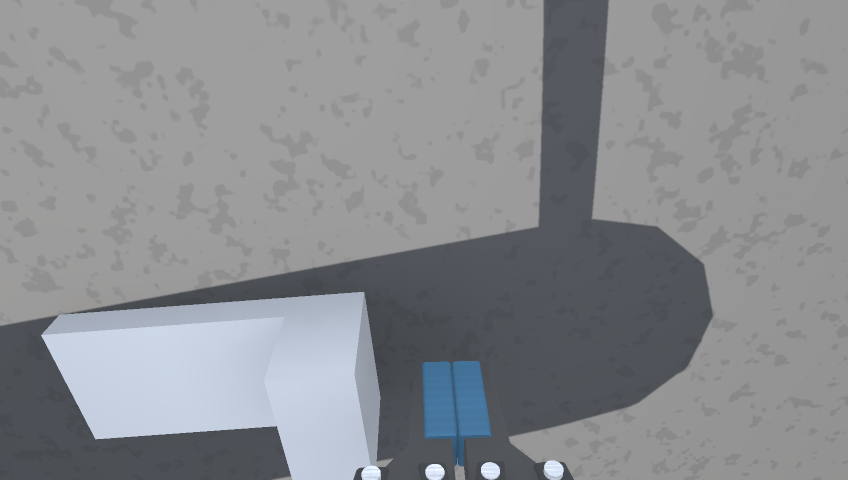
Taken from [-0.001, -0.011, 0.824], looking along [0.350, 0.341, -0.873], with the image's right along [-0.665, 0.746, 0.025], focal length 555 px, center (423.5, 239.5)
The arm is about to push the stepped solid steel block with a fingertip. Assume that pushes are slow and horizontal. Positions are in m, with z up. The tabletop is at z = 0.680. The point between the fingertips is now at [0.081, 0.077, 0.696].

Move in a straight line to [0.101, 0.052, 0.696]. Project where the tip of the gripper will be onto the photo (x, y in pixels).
[345, 374]

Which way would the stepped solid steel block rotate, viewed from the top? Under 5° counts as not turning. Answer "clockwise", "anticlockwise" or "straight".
straight
